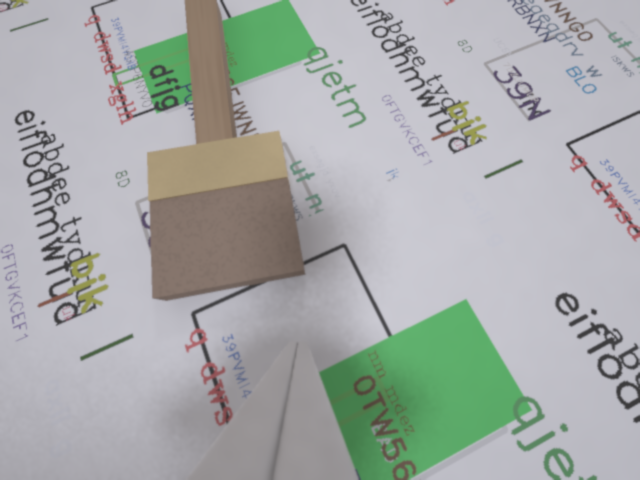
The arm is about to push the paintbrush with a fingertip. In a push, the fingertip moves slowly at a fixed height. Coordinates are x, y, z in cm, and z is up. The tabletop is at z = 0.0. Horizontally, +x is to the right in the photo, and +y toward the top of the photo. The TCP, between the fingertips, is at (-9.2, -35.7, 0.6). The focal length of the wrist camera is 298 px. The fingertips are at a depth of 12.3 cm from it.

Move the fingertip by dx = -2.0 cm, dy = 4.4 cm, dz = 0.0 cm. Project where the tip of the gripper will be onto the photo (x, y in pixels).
(257, 257)

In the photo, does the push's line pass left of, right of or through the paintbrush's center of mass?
Through it

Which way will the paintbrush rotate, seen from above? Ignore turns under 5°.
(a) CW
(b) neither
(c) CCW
b
